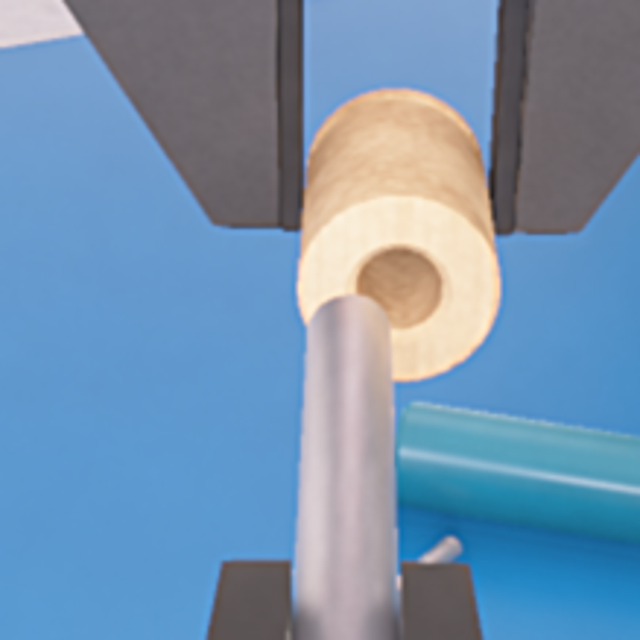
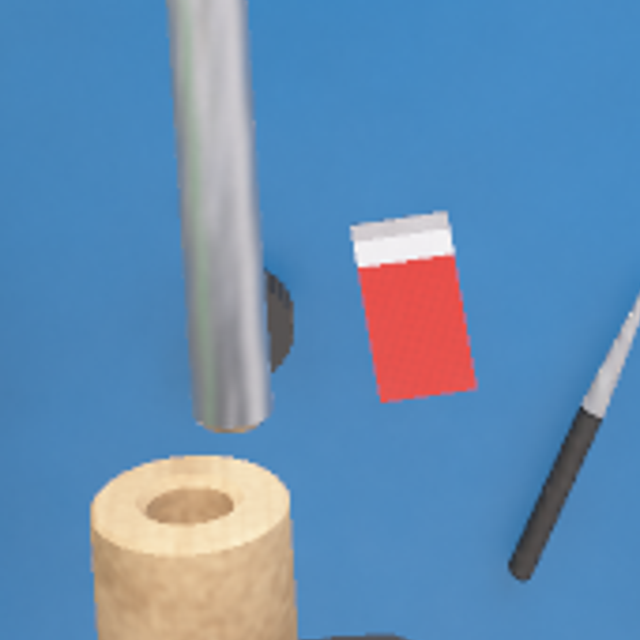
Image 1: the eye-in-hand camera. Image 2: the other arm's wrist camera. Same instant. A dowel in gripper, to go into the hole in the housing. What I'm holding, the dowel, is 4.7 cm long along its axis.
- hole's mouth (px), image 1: (399,293)
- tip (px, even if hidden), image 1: (349,328)
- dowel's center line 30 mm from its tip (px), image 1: (346,553)
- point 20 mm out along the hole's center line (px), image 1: (403,424)
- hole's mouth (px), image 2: (189,498)
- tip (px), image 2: (232,420)
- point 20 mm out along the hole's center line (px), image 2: (172,230)
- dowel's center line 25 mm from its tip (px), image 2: (212,84)
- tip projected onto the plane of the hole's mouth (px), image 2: (237,494)
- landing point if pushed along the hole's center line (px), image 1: (350,295)
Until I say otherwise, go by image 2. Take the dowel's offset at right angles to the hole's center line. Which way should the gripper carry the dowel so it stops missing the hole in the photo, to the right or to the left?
It should carry it to the left.
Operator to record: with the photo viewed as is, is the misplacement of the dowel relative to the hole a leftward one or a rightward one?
Rightward
